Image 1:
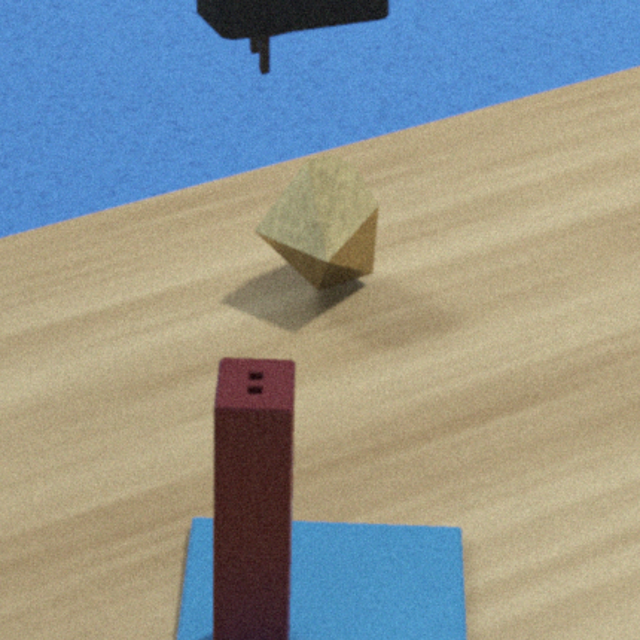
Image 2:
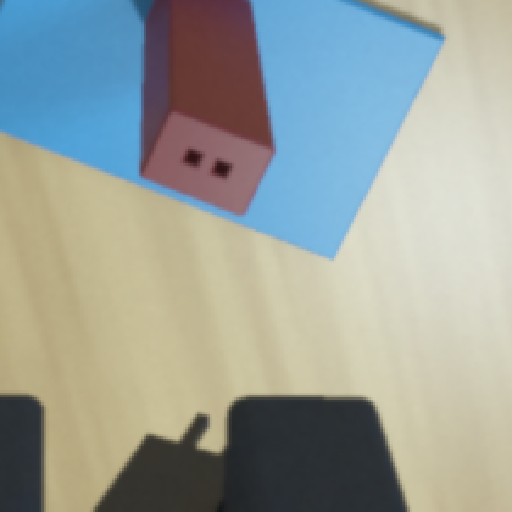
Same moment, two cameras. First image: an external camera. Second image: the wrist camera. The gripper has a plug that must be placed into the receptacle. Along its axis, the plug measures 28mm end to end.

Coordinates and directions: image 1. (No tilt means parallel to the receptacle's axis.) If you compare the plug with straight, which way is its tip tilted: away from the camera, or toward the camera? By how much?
Away from the camera, 22 degrees

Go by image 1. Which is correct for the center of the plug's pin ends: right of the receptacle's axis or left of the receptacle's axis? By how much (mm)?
0.0 mm

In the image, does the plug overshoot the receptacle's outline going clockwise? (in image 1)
No.
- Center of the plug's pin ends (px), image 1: [259, 60]
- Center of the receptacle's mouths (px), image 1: [255, 382]
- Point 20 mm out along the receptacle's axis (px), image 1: [257, 238]
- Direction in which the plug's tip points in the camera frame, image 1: [0.02, 0.62, 0.79]
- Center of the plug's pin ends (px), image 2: [223, 425]
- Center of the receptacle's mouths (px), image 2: [207, 163]
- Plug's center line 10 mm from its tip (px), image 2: [182, 491]
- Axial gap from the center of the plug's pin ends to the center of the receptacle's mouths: 43.1 mm
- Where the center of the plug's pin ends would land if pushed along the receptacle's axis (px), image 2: [207, 163]
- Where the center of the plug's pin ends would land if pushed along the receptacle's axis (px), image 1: [255, 382]

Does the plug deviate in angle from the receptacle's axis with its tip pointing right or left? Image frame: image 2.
Right
